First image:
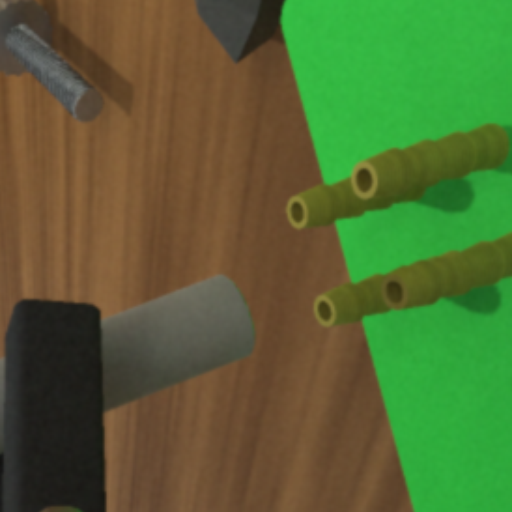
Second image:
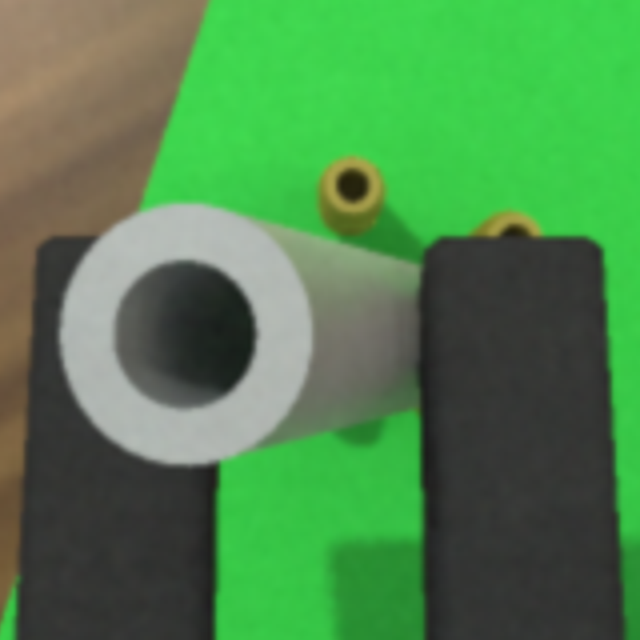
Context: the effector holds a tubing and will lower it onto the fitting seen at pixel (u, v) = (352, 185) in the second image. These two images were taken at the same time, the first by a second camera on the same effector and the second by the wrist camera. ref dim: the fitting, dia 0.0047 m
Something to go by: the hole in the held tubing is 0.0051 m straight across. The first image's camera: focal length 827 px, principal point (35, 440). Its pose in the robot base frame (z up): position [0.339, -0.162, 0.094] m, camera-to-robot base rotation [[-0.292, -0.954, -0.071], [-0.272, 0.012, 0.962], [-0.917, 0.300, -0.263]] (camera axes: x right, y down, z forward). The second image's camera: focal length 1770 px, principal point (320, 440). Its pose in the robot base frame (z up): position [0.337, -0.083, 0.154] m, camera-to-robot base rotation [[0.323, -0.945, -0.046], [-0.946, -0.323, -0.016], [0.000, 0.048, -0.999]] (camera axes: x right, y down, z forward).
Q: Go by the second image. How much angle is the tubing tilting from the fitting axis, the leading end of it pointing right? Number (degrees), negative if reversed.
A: 11.4
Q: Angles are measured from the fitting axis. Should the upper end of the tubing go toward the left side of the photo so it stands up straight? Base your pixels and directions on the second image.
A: No
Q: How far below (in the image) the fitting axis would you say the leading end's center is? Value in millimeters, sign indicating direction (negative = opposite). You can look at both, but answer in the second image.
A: 10.2
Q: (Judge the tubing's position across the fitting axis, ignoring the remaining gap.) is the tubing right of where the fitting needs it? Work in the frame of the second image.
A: yes
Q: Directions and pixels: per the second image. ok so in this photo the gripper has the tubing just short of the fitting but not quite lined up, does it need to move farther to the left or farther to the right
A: farther to the left
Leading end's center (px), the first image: (235, 315)
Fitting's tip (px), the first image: (297, 212)
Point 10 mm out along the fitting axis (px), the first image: (220, 233)
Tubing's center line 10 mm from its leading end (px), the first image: (145, 349)
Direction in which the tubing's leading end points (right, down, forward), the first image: [0.93, -0.36, 0.08]
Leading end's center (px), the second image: (393, 337)
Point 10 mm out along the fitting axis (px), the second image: (355, 170)
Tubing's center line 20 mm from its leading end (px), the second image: (328, 336)
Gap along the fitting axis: 14.2 mm
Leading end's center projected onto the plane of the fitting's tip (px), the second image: (385, 339)
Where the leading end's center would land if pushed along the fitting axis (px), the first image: (348, 280)
